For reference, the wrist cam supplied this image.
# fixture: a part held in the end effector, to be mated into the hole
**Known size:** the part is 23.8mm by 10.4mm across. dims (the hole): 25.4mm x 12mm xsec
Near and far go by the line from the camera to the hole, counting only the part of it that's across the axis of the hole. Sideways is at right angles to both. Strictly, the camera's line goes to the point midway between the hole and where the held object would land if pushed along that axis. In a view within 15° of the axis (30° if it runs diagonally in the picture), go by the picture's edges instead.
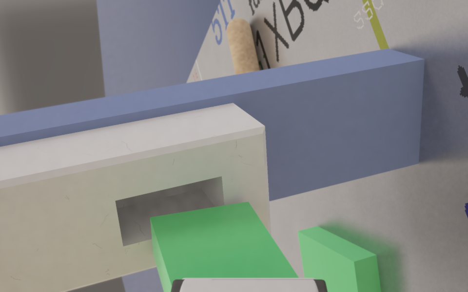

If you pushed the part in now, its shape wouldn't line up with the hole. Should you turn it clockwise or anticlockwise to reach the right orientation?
Turn it anticlockwise.

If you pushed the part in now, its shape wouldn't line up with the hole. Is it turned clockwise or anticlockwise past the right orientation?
It's turned clockwise past it.

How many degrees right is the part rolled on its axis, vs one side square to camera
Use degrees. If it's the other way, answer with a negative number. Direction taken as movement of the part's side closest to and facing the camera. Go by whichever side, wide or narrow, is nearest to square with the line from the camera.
18.9

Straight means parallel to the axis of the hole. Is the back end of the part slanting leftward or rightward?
It slants leftward.

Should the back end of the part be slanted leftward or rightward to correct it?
It should be slanted rightward.

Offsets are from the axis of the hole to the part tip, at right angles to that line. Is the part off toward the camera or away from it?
away

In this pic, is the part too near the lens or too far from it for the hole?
Too far

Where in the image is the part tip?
(201, 228)

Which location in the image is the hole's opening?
(173, 210)

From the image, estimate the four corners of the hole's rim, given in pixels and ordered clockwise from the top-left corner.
(115, 200), (221, 176), (225, 220), (123, 246)

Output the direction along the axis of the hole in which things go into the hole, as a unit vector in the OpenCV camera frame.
[-0.36, -0.33, 0.87]

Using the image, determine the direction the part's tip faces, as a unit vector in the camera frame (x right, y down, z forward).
[-0.29, -0.38, 0.88]

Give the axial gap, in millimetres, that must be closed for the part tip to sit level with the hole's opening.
1 mm

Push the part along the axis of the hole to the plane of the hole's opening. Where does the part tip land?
(199, 225)

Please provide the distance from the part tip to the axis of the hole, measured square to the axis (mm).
8 mm
